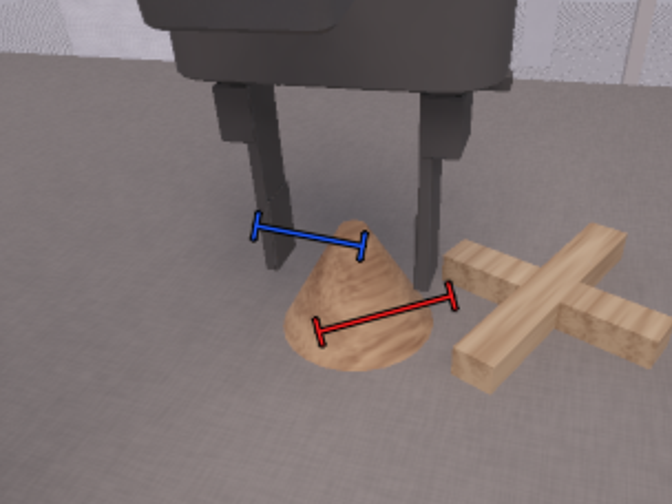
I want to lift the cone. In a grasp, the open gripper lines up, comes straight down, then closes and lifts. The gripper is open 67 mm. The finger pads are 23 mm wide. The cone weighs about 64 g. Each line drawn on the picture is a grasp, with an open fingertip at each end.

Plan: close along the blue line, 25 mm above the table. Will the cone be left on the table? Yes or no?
Yes
